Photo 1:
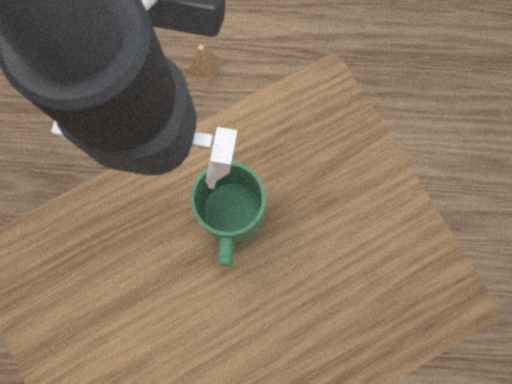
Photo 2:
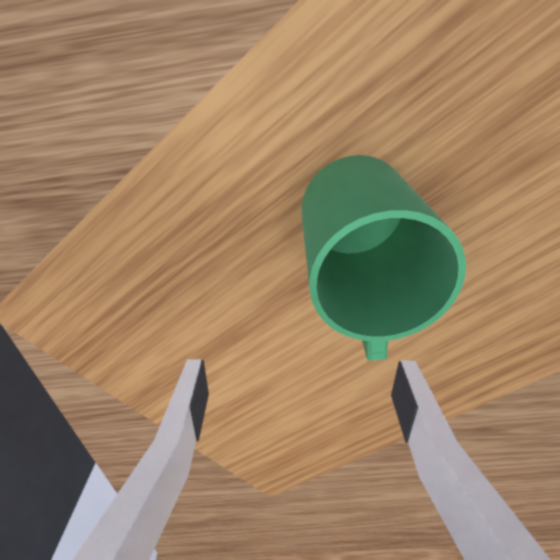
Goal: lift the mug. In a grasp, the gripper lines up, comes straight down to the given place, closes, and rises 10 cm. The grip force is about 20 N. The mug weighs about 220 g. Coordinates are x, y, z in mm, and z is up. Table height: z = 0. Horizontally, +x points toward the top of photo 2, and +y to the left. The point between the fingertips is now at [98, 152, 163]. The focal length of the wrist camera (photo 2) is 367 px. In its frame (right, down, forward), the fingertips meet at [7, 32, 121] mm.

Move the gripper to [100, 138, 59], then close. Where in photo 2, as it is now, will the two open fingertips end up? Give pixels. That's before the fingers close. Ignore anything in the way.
[262, 237] and [372, 237]

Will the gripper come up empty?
No.
